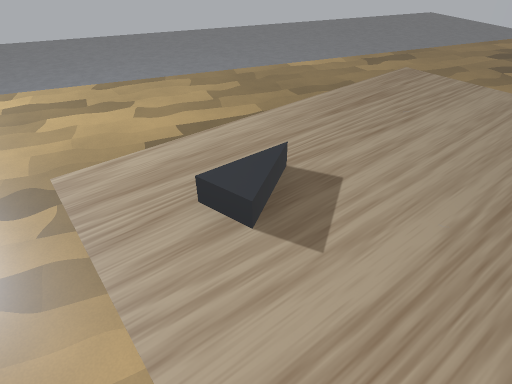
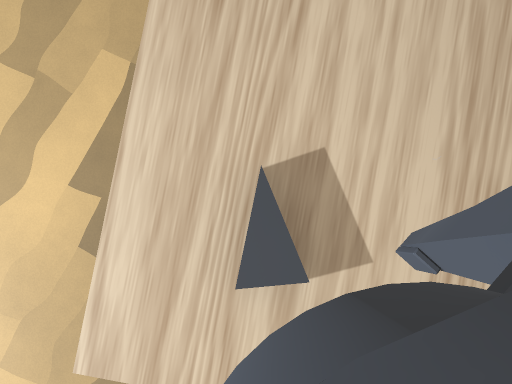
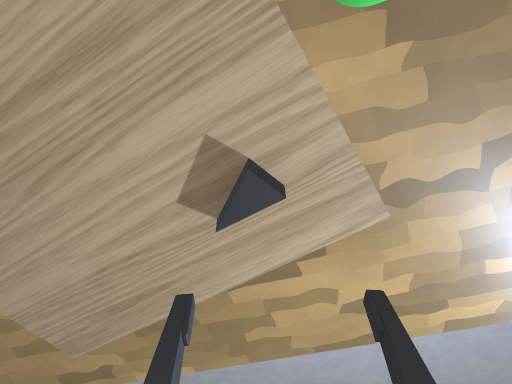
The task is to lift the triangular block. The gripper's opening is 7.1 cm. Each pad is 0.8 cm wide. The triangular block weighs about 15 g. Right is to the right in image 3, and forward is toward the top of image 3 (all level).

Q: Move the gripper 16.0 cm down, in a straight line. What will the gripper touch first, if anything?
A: The table

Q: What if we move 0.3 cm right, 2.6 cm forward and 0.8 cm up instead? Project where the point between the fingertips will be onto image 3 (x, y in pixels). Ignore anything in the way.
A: (291, 266)

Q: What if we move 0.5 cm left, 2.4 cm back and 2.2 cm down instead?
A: (265, 294)

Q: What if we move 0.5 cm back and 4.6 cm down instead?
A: (273, 234)

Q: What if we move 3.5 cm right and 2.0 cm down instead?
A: (352, 262)
